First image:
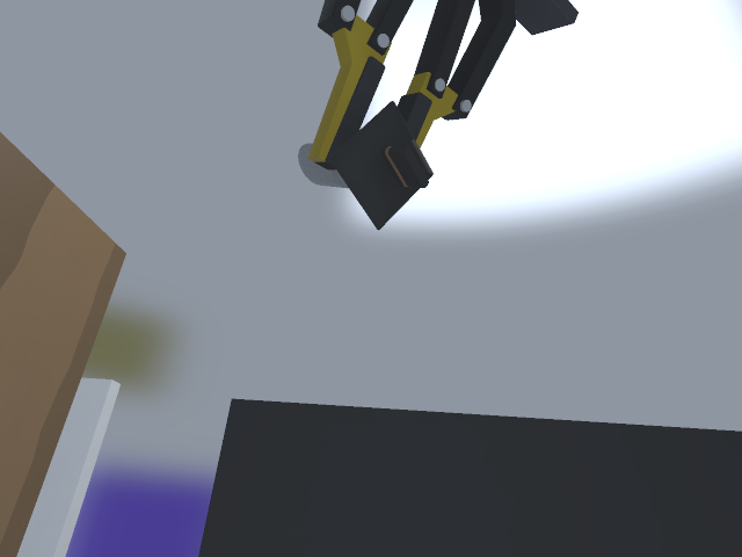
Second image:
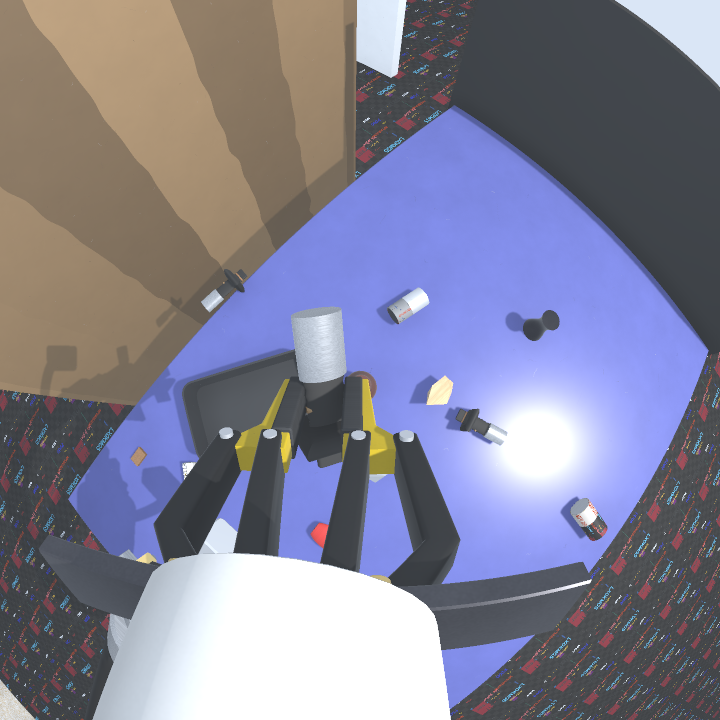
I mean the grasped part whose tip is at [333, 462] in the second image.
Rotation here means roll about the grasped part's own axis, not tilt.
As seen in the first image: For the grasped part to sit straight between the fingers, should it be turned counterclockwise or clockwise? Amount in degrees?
Counterclockwise, 25.7°
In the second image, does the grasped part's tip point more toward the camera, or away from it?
Away
